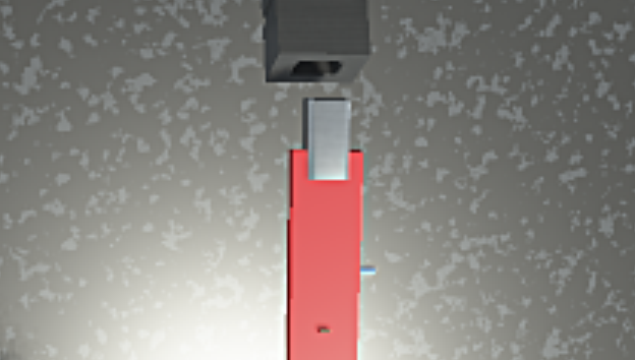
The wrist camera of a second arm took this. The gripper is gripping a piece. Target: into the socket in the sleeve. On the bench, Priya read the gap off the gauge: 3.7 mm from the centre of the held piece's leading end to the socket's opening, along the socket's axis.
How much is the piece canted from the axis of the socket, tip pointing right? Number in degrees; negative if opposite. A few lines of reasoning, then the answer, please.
Tip at [326, 98]
20 mm back along its center line: [323, 279]
If it were straight, that would be at [336, 280]
The difference has a component of 13.5 px left
At about 9.26 px/mm, that's 13.5 / 9.26 = 1.5 mm
Its back end leans asin(1.5 / 20) = 4° that way, so its tip points right
So: +4

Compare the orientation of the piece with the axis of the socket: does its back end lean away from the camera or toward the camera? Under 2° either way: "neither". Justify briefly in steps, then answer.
If it were straight, the piece would be seen about 73° from end-on
It's seen about 93° from end-on
Its back end leans 93 - 73 = 20° away from the camera, so its tip points toward the camera
So: away

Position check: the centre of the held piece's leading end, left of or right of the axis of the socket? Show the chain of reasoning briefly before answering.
Tip at [326, 98], socket at [316, 68]
Gap along the axis ≈ 3.7 mm
Pushed straight in, it lands at [324, 66]
Its miss has a component of 8.0 px right
Scale that way ≈ 9.22 px/mm
Offset = 8.0 / 9.22 = 0.9 mm
So: right

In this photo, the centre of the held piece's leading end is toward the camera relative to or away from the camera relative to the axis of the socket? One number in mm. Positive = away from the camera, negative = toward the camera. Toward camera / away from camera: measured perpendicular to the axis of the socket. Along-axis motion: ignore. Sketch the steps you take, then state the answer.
Tip at [326, 98], socket at [316, 68]
Gap along the axis ≈ 3.7 mm
Pushed straight in, it lands at [324, 66]
Its miss has a component of 1.9 px toward the camera
Scale that way ≈ 2.88 px/mm
Offset = 1.9 / 2.88 = 0.7 mm
So: -0.7
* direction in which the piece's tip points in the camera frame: [0.00, -0.94, -0.35]
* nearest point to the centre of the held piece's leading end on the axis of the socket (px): [318, 101]
